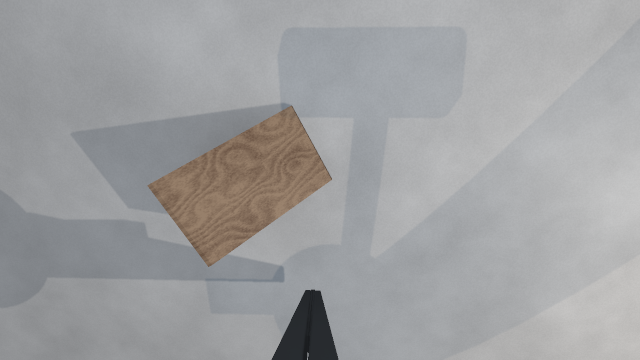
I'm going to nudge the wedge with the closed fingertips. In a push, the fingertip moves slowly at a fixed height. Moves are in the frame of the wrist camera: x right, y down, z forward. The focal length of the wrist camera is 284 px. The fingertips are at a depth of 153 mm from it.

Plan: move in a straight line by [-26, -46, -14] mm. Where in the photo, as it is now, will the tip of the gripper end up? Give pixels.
[258, 213]

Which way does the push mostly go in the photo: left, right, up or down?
up

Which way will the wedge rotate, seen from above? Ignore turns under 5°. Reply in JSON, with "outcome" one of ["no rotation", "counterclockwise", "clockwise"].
{"outcome": "no rotation"}

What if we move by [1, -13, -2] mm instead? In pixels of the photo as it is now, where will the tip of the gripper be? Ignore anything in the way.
[315, 274]

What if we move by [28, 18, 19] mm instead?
[360, 312]

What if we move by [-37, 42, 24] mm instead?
[254, 348]
